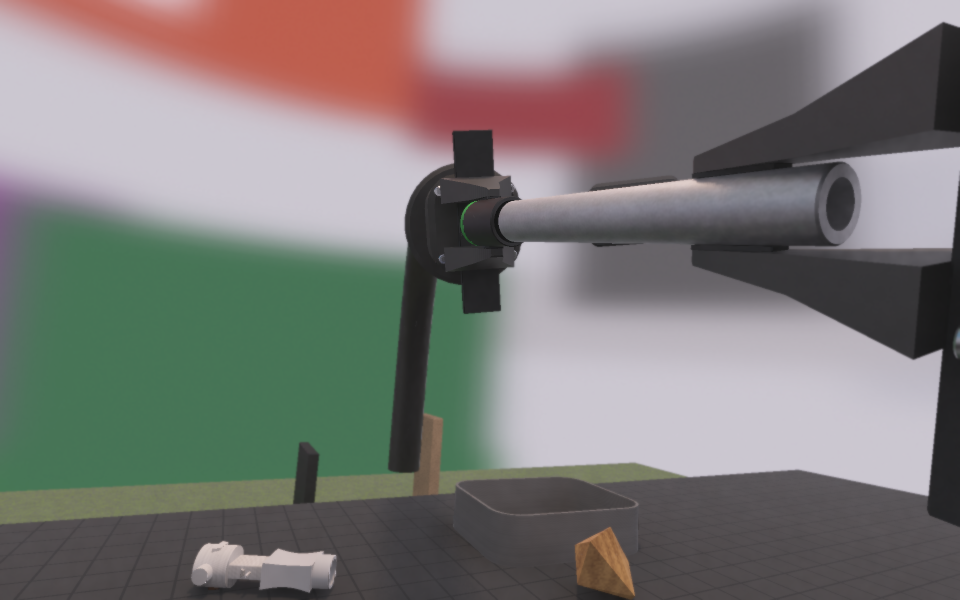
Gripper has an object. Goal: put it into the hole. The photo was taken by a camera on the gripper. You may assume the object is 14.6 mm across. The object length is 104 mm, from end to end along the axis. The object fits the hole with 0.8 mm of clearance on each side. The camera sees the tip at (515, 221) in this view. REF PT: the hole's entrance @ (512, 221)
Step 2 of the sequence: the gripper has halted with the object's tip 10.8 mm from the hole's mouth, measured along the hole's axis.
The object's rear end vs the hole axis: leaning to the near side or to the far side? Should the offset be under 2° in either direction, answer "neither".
neither

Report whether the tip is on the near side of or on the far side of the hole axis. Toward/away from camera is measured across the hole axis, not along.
near side

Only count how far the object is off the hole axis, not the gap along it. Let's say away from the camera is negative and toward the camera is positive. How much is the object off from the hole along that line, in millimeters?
+5.3 mm
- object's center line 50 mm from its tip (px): (616, 216)
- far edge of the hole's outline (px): (529, 220)
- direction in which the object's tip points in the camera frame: [-0.48, -0.11, 0.87]
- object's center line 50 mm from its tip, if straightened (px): (616, 215)
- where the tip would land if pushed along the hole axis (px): (500, 222)
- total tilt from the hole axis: 0°
